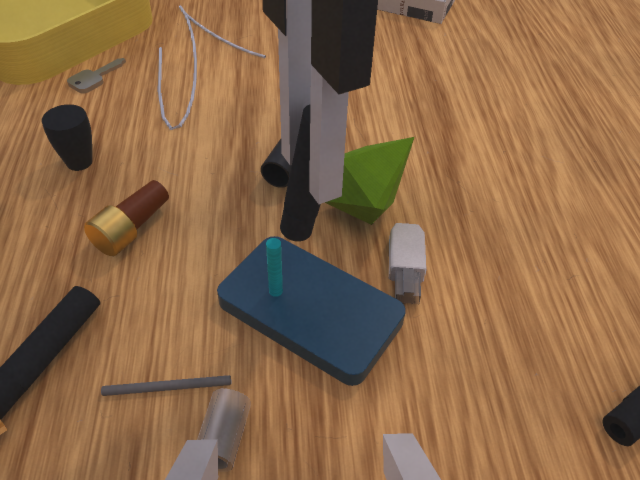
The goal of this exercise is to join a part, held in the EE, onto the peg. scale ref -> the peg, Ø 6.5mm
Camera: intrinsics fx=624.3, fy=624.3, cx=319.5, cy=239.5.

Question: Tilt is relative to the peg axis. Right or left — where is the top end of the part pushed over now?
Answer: It is pushed over to the right.
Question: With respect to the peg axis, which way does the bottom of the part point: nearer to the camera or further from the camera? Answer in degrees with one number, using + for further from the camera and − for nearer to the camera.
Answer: 4
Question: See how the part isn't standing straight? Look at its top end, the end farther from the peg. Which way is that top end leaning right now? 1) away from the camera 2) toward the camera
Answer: 2
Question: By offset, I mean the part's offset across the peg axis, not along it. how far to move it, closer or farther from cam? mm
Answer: closer, 6.7 mm
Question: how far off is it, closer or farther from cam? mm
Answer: farther, 6.7 mm
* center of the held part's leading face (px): [296, 229]
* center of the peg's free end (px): [273, 243]
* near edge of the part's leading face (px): [296, 241]
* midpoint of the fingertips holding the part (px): [310, 174]
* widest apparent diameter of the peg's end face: 15 px
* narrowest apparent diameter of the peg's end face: 11 px
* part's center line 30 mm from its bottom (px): [307, 181]
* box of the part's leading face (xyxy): [279, 216, 312, 241]
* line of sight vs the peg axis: 42°
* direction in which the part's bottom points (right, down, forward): [-0.18, 0.61, 0.77]
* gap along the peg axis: 1.5 mm
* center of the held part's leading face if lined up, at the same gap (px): [273, 241]
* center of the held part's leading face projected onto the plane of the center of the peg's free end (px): [296, 231]
